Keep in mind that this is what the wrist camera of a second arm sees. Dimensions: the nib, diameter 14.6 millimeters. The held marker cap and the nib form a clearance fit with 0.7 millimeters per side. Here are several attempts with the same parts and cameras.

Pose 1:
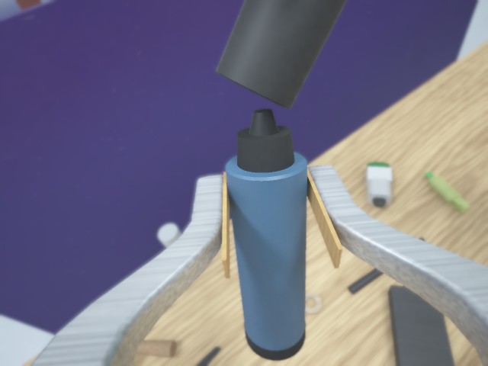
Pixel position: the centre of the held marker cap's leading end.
(253, 91)
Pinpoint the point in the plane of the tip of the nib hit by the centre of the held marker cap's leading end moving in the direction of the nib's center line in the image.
(254, 112)

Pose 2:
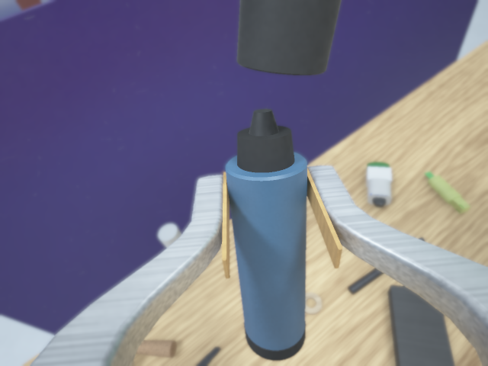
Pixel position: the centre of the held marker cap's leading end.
(280, 66)
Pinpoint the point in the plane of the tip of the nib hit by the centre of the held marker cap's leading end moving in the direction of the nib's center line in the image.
(282, 112)

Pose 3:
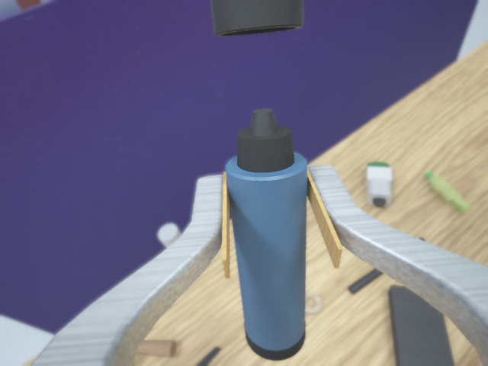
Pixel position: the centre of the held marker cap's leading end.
(258, 31)
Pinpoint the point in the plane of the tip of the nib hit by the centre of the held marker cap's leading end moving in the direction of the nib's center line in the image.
(262, 110)

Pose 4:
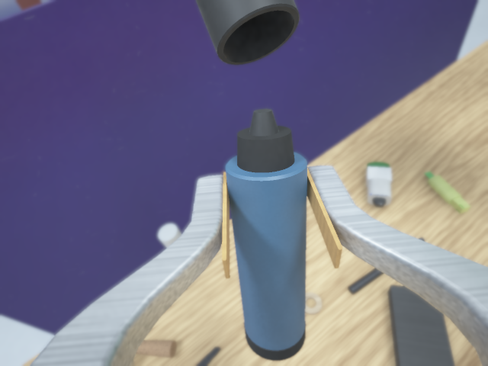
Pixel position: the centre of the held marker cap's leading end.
(258, 39)
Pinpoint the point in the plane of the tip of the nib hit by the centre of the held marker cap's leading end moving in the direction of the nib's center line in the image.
(262, 111)

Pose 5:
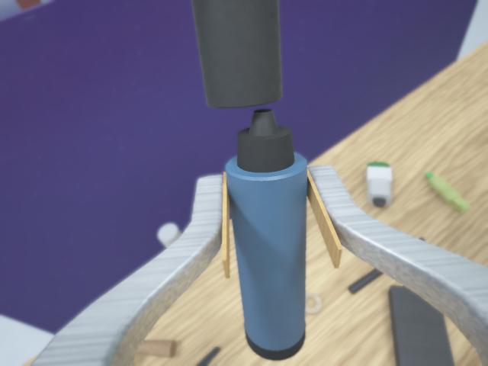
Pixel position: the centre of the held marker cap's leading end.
(244, 100)
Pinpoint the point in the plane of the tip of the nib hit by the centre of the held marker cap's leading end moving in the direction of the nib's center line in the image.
(245, 108)

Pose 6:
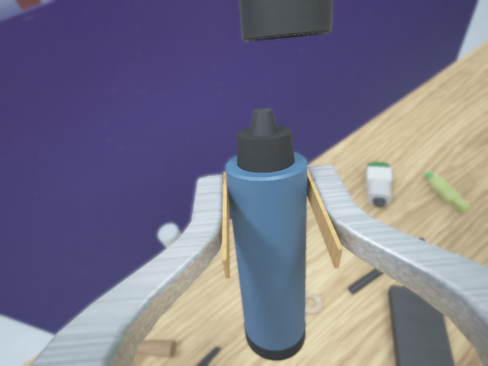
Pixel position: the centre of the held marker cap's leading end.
(285, 37)
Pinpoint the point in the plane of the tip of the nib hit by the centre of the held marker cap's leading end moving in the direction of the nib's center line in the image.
(287, 108)
